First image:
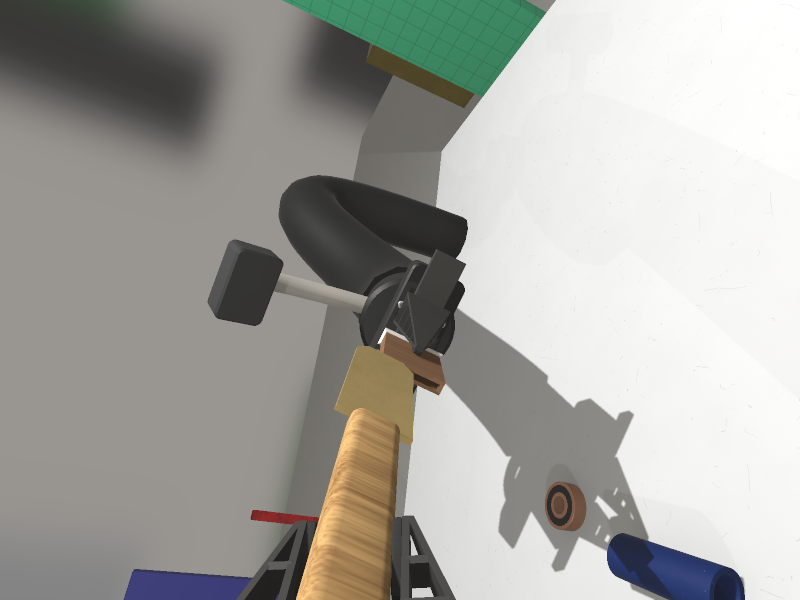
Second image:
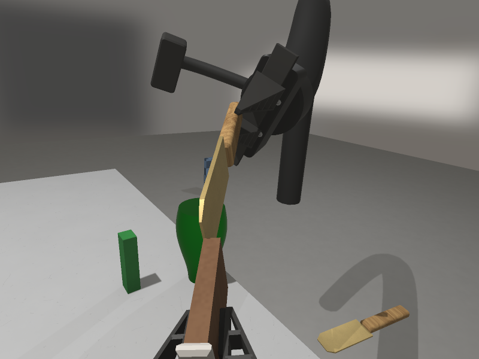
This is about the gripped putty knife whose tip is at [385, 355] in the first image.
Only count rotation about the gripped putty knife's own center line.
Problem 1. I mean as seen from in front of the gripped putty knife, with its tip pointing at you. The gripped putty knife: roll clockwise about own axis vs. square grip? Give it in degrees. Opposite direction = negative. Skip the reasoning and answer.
-31.1
